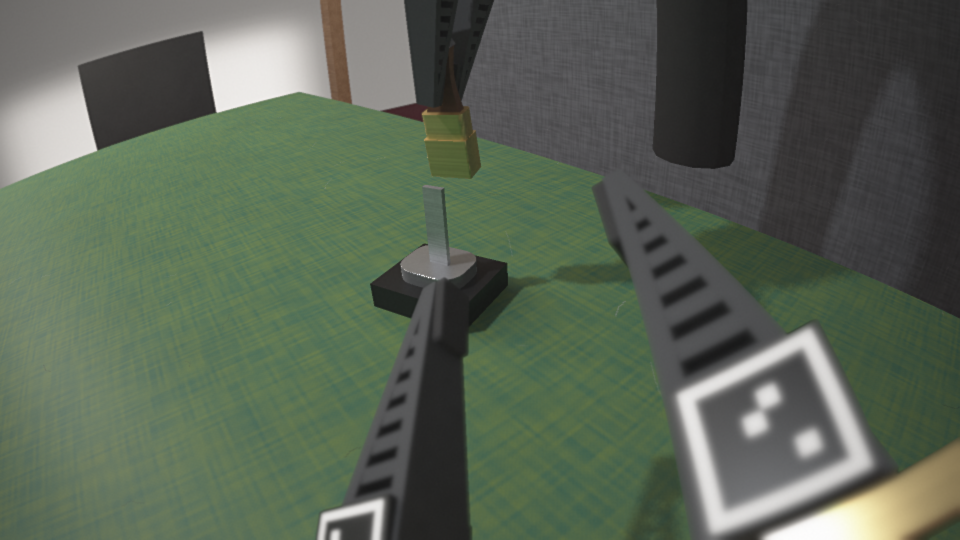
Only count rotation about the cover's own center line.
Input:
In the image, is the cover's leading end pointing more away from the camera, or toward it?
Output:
Away
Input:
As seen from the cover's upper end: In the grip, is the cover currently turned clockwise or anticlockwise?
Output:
Anticlockwise
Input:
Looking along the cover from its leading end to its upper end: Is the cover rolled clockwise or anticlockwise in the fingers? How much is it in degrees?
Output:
Clockwise, 6 degrees
